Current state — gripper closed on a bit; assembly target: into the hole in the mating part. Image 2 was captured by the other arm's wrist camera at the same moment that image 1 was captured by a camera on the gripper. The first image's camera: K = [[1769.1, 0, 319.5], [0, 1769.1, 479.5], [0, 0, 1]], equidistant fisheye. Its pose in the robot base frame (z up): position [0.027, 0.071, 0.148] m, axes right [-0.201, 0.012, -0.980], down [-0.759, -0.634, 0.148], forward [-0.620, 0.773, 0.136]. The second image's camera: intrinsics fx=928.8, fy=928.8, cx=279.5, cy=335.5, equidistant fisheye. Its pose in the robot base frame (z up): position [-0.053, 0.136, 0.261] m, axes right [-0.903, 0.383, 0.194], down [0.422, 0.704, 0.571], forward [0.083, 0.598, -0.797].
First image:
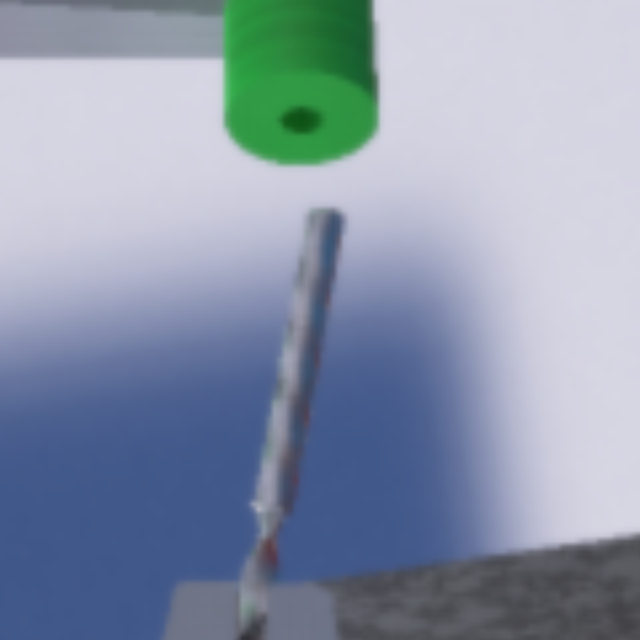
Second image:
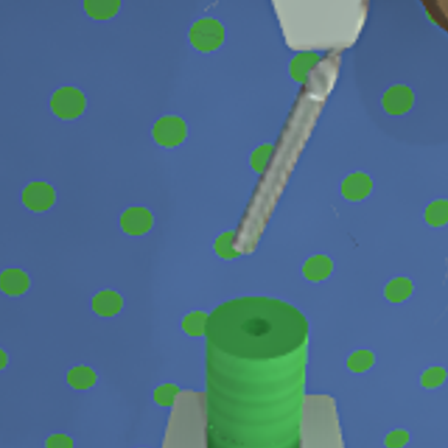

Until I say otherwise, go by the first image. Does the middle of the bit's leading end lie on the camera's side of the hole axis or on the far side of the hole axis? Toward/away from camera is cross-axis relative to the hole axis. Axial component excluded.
camera's side
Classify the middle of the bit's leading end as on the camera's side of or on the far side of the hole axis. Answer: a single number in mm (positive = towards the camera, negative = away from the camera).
2.0
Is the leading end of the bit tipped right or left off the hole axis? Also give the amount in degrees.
right, 12 degrees
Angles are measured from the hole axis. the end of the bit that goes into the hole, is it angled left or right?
right
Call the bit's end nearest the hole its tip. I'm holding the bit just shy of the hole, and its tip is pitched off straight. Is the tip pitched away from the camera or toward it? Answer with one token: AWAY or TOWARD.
TOWARD
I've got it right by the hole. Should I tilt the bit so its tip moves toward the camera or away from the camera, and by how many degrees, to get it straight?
Tip away from the camera, 18°
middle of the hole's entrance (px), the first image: [302, 120]
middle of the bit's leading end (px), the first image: [327, 211]
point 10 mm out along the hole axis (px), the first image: [304, 217]
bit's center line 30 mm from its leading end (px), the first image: [260, 578]
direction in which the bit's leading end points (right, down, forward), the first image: [0.17, -0.98, 0.14]
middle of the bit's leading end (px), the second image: [242, 246]
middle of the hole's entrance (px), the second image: [256, 326]
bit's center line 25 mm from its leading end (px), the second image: [316, 87]
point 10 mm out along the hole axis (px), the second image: [258, 261]
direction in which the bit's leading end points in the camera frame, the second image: [-0.34, 0.60, 0.72]
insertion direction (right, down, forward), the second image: [-0.04, 0.79, 0.62]
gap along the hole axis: 10.9 mm
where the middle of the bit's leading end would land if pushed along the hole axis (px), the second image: [241, 317]
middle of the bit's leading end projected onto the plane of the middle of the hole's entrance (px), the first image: [324, 105]
